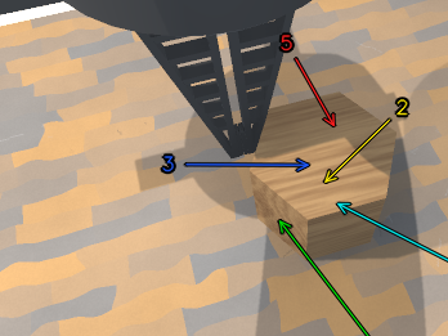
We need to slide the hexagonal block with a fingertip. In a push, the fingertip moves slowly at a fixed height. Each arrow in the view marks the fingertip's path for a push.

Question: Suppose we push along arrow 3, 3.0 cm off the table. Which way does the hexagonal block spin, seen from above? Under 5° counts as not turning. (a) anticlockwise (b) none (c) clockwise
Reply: b
